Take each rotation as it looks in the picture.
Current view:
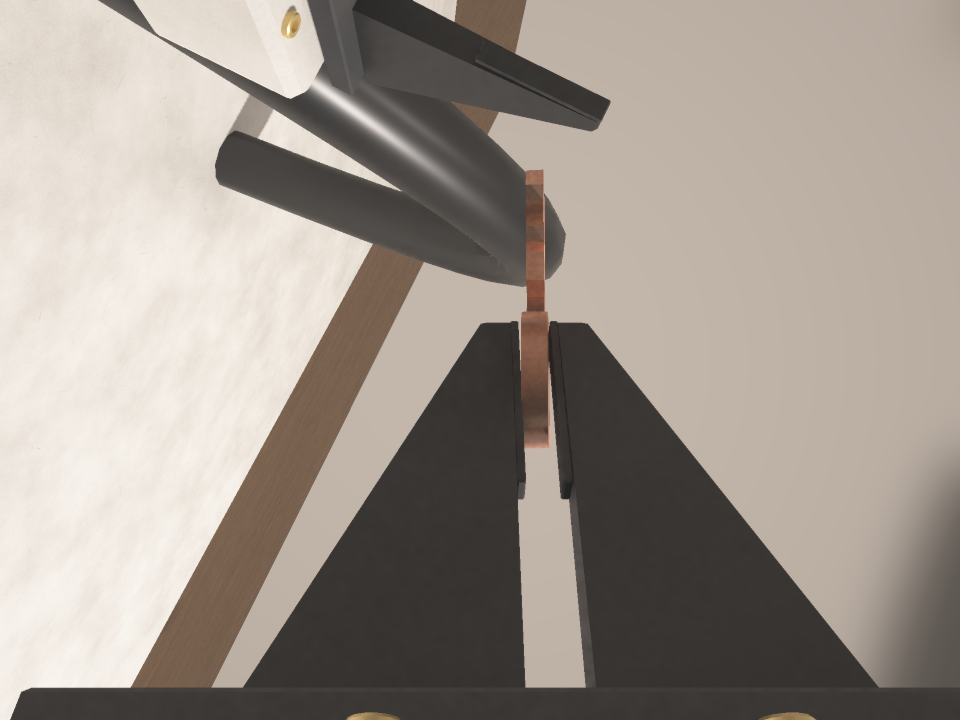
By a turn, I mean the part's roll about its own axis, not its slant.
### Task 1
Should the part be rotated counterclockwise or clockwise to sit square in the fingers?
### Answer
clockwise
